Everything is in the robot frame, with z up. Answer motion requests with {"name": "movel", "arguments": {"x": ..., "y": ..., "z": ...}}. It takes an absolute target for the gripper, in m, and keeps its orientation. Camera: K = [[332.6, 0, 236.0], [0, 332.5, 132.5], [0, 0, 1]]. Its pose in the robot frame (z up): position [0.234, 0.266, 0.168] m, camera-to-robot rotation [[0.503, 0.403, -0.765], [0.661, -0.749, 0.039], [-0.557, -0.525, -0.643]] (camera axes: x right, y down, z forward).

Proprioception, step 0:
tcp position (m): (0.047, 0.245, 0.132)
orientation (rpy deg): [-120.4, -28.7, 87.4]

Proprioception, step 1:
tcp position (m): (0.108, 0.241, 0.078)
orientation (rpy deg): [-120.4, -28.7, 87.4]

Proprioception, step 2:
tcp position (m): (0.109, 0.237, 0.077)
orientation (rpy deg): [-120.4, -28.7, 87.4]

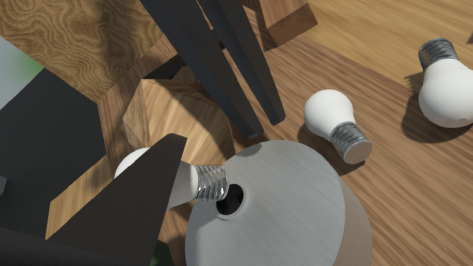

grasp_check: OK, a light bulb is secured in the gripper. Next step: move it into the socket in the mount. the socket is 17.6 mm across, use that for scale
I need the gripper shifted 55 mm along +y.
{"name": "movel", "arguments": {"x": 0.109, "y": 0.292, "z": 0.077}}
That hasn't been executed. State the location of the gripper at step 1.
(0.108, 0.241, 0.078)
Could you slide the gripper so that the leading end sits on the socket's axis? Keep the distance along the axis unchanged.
{"name": "movel", "arguments": {"x": 0.107, "y": 0.233, "z": 0.077}}
